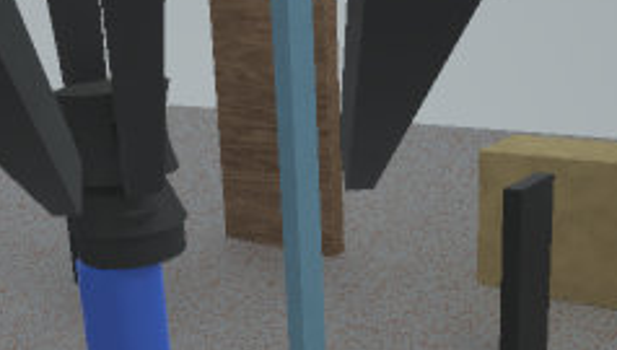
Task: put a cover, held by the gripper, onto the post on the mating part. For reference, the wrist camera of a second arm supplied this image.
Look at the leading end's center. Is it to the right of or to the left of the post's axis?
right
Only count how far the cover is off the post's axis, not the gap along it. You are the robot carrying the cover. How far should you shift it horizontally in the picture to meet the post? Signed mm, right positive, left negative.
-4 mm
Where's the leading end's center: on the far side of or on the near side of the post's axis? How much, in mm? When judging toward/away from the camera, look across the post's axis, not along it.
Hard to tell from this view: somewhere between 8 mm to the near side and 3 mm to the far side. I'd look again from closer, or from another side.
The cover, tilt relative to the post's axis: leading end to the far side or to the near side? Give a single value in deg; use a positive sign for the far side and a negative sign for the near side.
-1
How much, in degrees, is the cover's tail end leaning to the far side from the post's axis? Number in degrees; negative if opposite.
1
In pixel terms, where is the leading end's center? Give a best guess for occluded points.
[133, 252]
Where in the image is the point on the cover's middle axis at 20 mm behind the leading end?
[124, 186]
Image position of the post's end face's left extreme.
[76, 262]
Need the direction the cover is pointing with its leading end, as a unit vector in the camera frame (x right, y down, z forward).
[0.10, 0.95, 0.30]
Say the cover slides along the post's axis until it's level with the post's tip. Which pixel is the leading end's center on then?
[133, 254]
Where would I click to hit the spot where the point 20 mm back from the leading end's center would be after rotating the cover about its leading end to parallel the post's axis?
[126, 186]
